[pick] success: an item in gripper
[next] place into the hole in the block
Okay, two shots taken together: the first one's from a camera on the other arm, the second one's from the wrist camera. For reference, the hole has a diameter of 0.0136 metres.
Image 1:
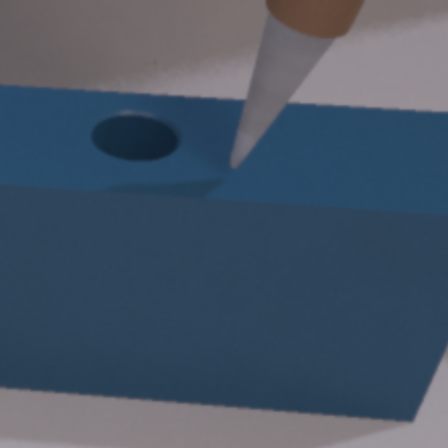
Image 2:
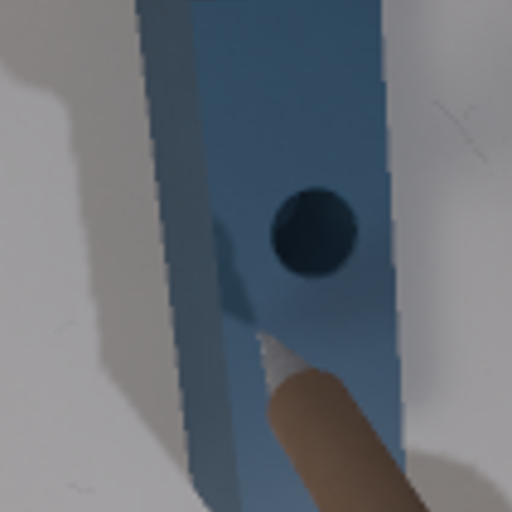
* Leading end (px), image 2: (262,334)
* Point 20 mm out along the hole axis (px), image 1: (161,7)
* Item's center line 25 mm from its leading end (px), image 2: (310,411)
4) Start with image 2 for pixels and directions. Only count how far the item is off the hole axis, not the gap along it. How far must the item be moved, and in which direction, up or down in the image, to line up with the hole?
14.5 mm up
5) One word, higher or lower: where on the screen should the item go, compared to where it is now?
higher
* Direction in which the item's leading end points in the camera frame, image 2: [-0.39, -0.57, 0.73]
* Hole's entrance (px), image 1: (134,135)
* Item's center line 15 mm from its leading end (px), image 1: (278,72)
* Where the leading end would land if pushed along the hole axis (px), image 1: (229,178)
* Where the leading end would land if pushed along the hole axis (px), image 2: (259,331)
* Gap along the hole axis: 2.2 mm
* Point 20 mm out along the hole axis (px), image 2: (357,263)
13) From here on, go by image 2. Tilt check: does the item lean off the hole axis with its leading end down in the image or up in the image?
Up
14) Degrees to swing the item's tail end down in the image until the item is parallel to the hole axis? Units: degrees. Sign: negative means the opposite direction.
-10
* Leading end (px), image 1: (233,165)
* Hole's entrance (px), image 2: (315,233)
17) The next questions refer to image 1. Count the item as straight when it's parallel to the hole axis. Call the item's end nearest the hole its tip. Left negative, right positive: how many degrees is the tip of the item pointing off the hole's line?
-10°
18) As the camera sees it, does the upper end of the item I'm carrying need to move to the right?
No
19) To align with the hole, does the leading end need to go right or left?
Left
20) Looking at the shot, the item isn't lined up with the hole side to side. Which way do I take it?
Left
